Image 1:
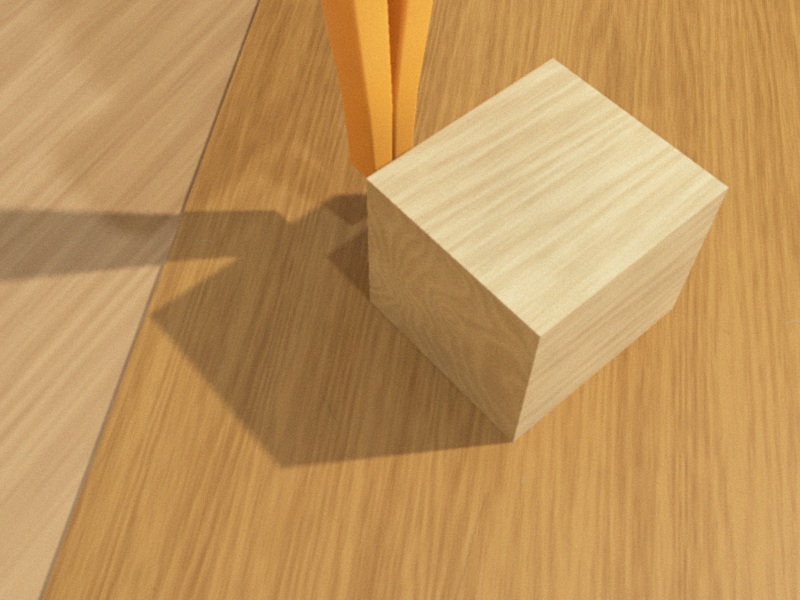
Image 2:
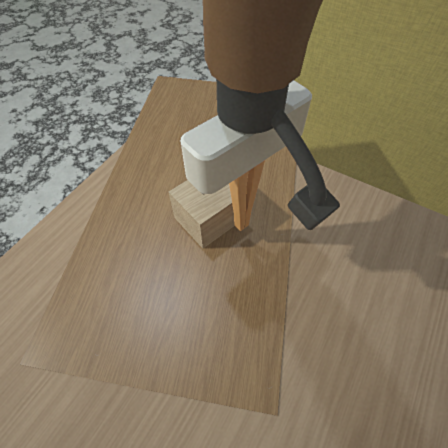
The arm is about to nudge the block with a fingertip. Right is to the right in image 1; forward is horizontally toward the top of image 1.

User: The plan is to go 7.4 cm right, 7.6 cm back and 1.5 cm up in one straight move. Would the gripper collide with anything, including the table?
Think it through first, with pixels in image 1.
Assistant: Path of the gripper's tip: (380, 162) to (670, 353)
Height above the table: 3.3 cm to 4.8 cm
After 1.5 cm, a finger hits the block at (435, 135).
Answer: Yes
